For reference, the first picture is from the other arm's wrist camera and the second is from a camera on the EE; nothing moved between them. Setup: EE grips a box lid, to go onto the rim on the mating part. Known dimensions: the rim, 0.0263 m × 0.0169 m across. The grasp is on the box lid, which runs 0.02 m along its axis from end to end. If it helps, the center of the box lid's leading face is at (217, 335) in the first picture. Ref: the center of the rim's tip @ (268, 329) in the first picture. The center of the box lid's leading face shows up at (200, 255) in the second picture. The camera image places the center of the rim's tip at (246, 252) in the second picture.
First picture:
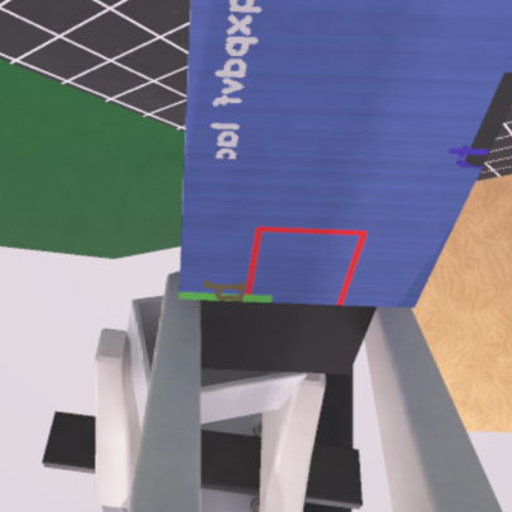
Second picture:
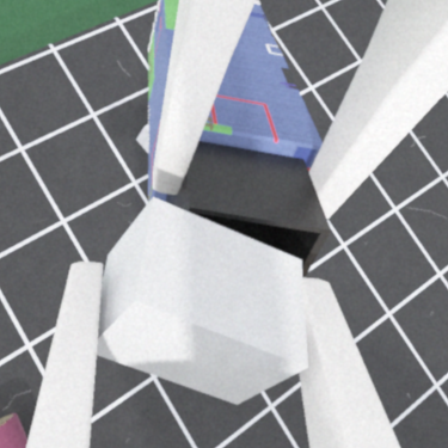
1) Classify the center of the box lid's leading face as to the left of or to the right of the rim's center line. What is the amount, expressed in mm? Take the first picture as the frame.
Left, 9 mm
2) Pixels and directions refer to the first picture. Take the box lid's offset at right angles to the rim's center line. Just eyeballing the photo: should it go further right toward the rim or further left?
It should go further right.
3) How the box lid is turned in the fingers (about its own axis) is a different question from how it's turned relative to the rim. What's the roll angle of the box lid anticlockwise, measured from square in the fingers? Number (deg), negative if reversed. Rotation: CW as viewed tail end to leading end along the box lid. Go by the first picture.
-19
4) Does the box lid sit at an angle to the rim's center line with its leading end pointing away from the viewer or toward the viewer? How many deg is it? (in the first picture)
Toward, 9°
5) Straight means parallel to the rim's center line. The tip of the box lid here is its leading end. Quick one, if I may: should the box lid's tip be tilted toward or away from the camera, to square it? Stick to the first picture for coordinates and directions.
Away
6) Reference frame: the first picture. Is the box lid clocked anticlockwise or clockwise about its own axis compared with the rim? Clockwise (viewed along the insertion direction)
Clockwise
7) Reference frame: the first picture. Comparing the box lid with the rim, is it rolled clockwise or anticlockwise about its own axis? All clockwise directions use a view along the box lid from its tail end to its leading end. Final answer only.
Clockwise
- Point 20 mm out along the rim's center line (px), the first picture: (255, 387)
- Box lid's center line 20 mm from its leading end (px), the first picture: (201, 374)
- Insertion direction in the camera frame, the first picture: [0.03, -0.75, -0.66]
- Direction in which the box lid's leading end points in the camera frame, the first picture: [0.12, -0.61, -0.79]
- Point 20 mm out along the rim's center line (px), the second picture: (264, 341)
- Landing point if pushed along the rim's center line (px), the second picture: (199, 245)
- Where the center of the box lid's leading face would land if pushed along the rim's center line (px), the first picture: (218, 327)
